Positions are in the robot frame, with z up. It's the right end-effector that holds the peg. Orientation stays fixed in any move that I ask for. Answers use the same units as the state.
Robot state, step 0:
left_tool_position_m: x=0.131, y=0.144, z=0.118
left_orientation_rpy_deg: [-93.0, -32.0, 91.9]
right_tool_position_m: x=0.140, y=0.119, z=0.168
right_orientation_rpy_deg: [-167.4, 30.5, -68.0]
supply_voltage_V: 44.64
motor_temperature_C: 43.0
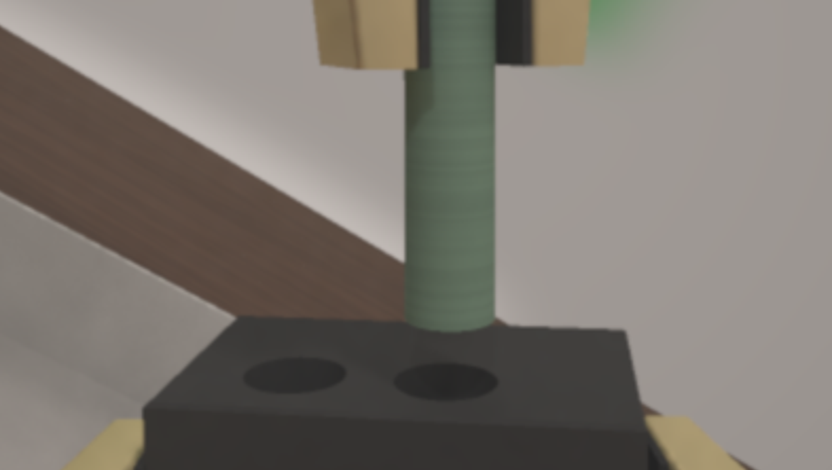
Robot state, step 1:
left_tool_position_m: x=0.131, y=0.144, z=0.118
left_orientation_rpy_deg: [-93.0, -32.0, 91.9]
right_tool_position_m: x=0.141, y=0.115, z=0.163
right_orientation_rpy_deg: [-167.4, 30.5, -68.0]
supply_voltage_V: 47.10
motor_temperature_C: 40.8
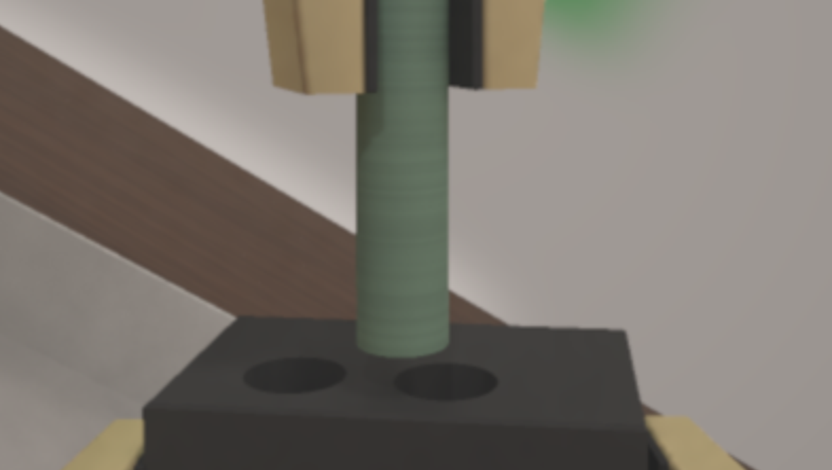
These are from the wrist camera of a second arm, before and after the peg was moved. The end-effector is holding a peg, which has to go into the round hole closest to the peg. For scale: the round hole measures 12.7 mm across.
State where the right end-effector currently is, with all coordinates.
x=0.141, y=0.115, z=0.163
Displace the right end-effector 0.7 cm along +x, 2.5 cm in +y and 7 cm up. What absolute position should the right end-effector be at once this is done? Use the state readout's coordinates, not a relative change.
x=0.148, y=0.140, z=0.233
